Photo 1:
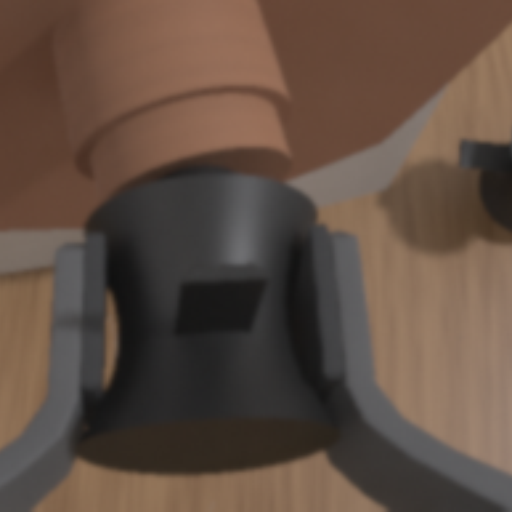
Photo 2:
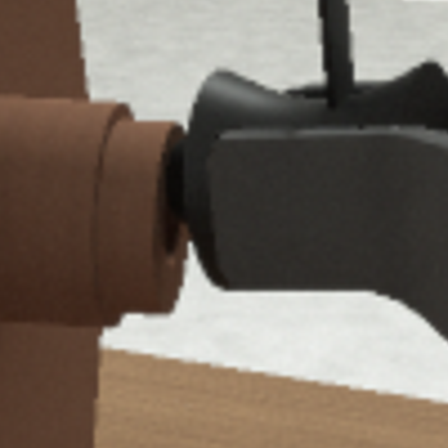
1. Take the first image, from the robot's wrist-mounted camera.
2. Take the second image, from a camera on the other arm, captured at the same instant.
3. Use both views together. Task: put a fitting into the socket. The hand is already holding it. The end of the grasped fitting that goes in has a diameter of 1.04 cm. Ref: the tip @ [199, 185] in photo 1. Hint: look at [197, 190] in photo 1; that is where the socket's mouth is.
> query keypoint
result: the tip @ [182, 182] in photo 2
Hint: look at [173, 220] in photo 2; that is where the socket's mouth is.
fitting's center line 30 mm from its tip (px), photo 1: [207, 437]
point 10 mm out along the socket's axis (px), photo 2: [253, 224]
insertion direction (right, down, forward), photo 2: [-0.98, -0.09, 0.16]
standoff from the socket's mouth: 1.2 mm
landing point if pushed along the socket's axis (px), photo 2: [172, 181]
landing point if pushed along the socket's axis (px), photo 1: [196, 176]
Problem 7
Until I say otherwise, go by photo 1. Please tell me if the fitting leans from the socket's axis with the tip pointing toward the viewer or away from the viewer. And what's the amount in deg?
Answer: away, 9°
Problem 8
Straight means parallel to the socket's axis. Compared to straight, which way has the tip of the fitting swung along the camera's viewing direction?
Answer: Away from the camera
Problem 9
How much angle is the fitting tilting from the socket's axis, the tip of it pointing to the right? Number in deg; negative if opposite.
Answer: 10
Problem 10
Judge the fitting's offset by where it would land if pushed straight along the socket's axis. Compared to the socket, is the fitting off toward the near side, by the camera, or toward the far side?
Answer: Toward the near side, 4.9 mm.
